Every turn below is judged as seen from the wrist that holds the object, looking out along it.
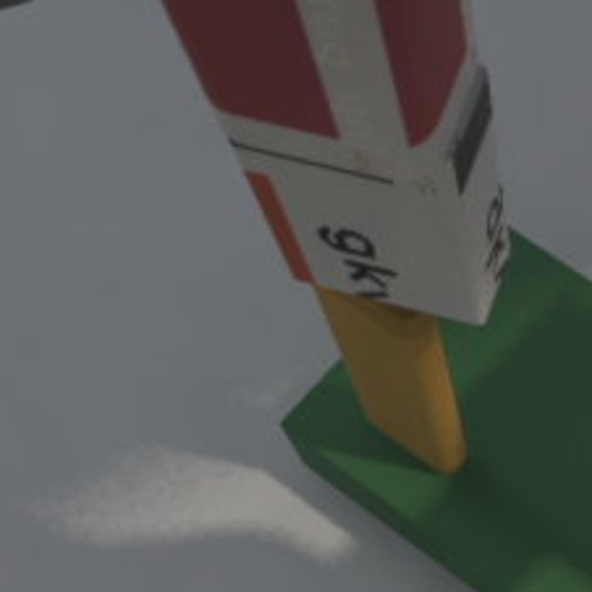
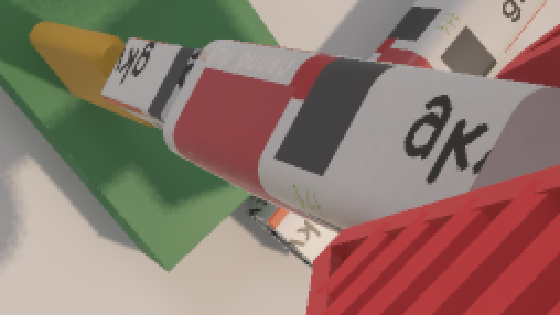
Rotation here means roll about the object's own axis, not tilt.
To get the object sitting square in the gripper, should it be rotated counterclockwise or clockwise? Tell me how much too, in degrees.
22° clockwise
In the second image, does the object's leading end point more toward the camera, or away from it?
Away
